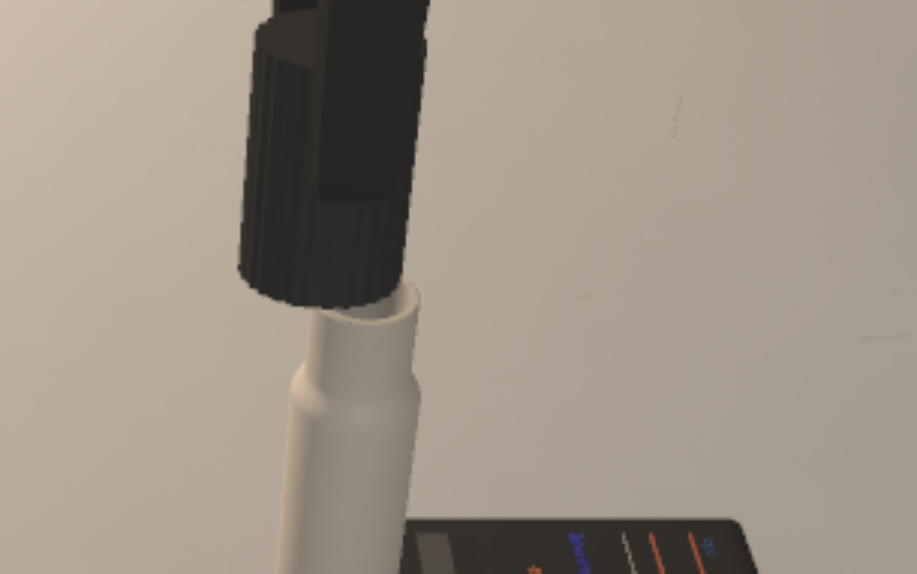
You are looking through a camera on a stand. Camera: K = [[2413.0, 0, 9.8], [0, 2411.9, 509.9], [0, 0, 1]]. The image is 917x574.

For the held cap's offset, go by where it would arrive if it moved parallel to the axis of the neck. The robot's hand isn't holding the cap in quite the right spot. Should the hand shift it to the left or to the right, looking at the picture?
It should shift it to the right.
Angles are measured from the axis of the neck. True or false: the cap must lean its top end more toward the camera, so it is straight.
True
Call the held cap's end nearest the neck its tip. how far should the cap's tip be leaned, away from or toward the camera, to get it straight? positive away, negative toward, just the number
+6.8°
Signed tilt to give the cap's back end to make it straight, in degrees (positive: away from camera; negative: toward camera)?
-6.8°
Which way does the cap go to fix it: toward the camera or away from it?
Away from the camera, 1 mm.
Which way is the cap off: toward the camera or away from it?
Toward the camera, 1 mm.
